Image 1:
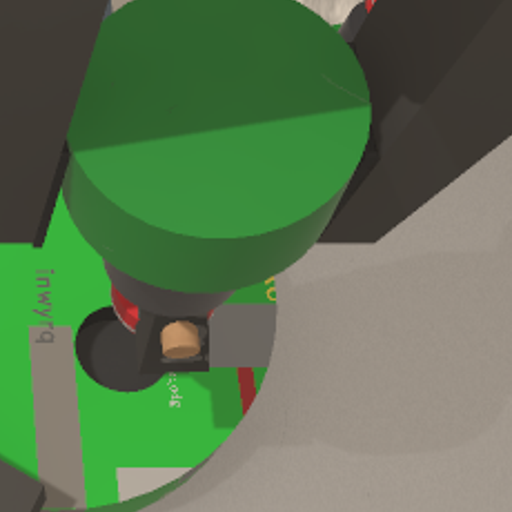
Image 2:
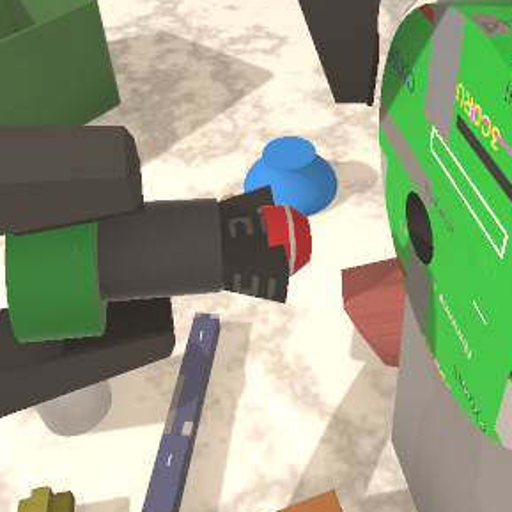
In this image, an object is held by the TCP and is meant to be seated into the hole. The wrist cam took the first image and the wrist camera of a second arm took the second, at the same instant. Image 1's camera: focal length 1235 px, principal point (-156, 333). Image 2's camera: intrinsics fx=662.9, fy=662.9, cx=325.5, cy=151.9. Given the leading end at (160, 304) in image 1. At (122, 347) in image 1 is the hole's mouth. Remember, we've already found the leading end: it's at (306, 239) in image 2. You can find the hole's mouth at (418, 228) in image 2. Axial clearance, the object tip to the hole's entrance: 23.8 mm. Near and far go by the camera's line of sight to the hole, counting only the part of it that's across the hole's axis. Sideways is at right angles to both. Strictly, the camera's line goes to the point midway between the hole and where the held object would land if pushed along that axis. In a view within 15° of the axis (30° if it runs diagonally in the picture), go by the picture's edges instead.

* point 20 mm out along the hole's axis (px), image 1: (150, 294)
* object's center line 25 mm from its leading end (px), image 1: (180, 229)
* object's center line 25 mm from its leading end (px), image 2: (184, 246)
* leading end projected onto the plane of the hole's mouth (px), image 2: (412, 218)
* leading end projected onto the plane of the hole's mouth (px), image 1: (126, 367)
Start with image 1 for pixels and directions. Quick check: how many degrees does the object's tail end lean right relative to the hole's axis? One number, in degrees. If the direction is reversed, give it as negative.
-5
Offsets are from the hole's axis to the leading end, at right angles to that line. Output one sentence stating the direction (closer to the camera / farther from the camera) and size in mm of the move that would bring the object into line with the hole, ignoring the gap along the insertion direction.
Move it 2.8 mm farther from the camera.
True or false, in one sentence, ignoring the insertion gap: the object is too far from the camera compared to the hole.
False, it is not too far from the camera.
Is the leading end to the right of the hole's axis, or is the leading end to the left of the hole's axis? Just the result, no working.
right
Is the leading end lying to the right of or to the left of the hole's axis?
right
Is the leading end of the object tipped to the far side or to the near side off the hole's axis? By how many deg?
6 degrees to the far side
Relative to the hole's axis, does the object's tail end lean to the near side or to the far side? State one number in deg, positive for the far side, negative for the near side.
-6
